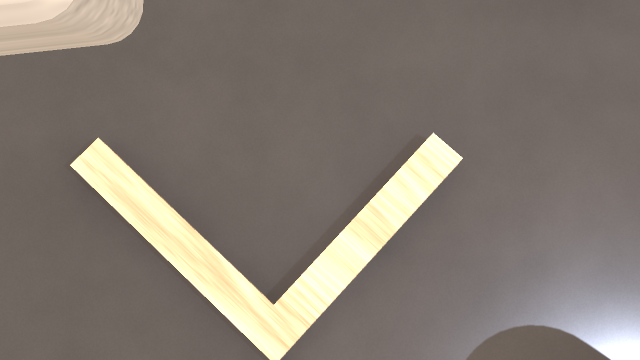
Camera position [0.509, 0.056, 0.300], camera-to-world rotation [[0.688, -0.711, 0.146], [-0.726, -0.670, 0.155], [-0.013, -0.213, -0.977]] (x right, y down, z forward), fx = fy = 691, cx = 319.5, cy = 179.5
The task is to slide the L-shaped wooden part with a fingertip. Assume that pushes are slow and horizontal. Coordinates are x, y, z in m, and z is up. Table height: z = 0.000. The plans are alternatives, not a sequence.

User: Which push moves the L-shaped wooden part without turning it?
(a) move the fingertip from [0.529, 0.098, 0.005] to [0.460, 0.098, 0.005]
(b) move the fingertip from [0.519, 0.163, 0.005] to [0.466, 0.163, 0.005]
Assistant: (a)

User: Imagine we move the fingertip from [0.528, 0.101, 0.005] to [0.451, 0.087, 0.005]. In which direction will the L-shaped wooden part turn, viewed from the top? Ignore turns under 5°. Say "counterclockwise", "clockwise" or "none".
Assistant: none

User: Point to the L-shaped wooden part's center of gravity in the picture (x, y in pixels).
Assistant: [268, 241]
